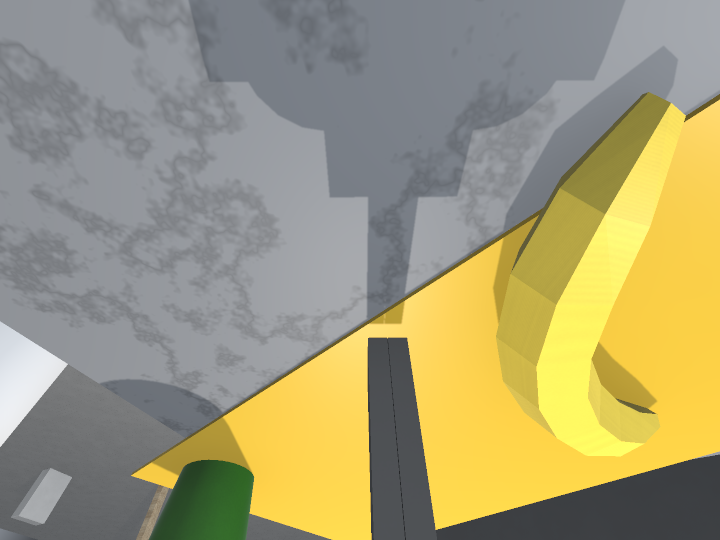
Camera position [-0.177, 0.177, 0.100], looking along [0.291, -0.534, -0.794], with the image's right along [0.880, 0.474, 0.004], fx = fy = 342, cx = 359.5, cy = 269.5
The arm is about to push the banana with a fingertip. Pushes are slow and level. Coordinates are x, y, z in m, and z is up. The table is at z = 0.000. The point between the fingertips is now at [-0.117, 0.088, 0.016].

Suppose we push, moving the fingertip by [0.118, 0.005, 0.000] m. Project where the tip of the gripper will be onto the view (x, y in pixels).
[602, 423]

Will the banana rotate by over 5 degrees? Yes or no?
Yes

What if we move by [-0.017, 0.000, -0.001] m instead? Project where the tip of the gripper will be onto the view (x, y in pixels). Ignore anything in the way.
[347, 339]
